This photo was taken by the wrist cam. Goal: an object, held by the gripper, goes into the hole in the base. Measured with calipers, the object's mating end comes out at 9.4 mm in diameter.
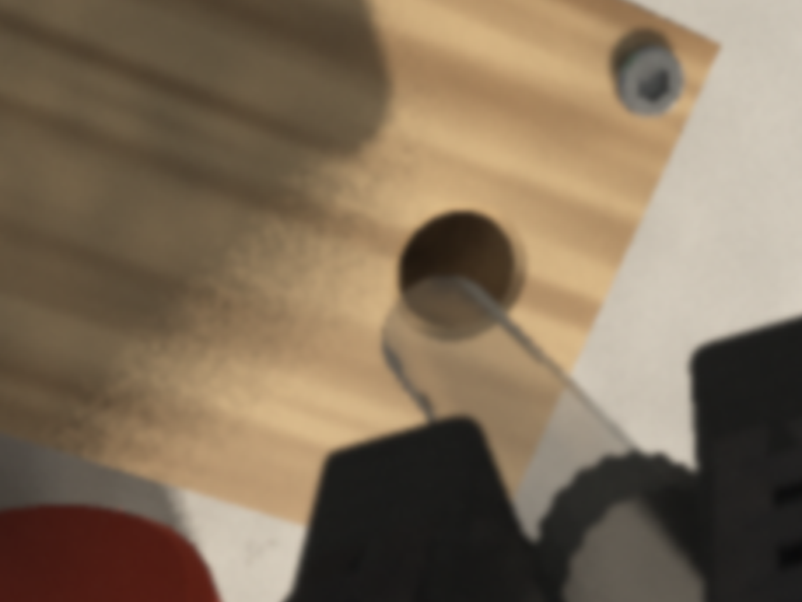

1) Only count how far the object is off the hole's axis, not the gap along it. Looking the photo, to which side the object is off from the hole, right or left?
Left

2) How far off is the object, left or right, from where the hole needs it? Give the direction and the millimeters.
6.5 mm left

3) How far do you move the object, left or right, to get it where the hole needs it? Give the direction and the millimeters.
6.5 mm right

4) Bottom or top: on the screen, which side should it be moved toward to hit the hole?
bottom

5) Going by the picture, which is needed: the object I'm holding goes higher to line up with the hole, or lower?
lower
